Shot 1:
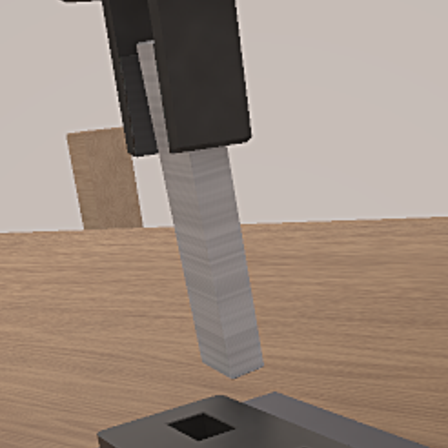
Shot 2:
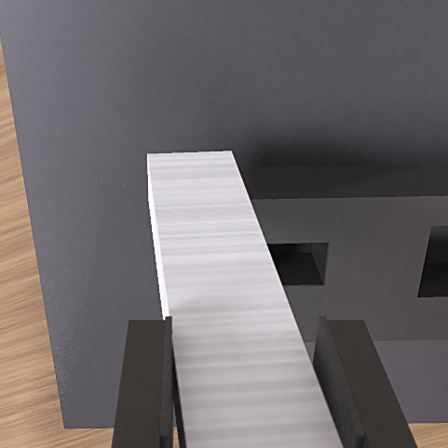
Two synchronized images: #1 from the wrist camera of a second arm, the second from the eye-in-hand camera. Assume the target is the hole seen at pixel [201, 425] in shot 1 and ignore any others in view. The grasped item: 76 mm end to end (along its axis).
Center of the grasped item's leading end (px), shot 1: [232, 365]
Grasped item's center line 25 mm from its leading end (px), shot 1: [214, 270]
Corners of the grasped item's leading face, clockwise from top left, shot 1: [202, 363], [233, 351], [264, 367], [232, 380]
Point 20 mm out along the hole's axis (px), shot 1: [187, 338]
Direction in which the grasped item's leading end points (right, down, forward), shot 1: [0.16, 0.87, 0.46]
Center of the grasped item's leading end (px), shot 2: [189, 176]
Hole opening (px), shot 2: [288, 265]
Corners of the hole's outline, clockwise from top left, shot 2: [252, 244], [328, 243], [323, 285], [250, 286]
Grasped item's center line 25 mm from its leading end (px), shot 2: [205, 246]
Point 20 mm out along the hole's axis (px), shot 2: [302, 314]
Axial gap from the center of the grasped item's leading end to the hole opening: 4.8 mm
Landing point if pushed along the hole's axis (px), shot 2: [189, 167]
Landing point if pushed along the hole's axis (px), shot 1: [235, 383]

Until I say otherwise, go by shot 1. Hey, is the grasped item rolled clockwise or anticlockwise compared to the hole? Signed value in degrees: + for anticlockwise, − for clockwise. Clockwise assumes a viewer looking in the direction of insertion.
-1

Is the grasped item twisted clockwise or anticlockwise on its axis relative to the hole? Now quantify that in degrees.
1° clockwise

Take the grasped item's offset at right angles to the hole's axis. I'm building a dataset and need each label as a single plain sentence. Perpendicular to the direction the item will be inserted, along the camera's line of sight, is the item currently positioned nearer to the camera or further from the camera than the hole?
It is positioned further from the camera.

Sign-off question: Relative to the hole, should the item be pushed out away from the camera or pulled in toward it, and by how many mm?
In toward the camera, 27.7 mm

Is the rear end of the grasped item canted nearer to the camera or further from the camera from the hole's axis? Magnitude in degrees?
8° nearer

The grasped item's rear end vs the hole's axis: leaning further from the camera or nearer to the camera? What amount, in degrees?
8° nearer

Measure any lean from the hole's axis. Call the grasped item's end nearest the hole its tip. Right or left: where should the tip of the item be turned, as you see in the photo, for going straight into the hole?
left

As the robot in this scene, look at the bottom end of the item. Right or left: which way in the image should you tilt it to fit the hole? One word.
left

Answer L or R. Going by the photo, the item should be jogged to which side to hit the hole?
L

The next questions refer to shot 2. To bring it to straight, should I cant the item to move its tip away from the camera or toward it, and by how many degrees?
Tip away from the camera, 7°
